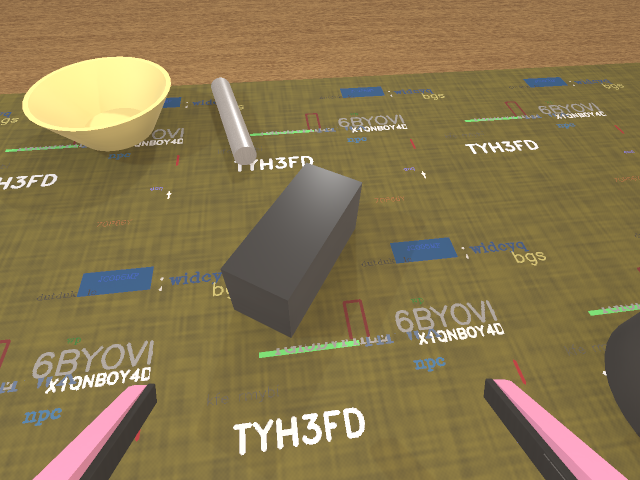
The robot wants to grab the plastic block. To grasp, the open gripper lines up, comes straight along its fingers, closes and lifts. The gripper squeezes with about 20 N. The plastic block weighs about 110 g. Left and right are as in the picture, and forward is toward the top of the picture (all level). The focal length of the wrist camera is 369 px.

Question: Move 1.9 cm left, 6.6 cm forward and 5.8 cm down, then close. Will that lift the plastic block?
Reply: Yes

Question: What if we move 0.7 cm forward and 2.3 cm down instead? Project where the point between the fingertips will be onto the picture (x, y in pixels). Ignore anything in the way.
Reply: [320, 388]

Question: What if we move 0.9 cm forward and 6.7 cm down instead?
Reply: [318, 412]

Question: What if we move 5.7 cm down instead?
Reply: [318, 430]

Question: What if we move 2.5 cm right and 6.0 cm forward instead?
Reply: [385, 232]

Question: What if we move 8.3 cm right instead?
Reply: [599, 391]

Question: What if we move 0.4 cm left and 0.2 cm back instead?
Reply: [308, 396]

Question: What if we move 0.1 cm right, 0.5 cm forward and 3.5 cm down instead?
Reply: [321, 403]
